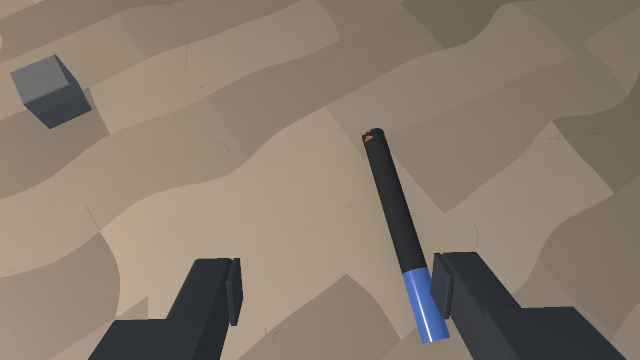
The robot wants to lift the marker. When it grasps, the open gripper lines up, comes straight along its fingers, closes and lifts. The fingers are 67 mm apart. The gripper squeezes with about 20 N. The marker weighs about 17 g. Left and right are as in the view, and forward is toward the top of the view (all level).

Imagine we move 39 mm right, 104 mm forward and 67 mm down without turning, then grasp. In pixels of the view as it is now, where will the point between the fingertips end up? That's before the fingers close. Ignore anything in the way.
[391, 129]

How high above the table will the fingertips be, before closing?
43 mm

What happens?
The fingers miss it, and close on air.

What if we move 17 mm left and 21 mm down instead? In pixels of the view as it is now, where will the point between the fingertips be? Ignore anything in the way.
[292, 286]

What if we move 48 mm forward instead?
[335, 157]

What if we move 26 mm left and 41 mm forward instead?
[268, 170]

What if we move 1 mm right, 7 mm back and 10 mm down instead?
[339, 299]
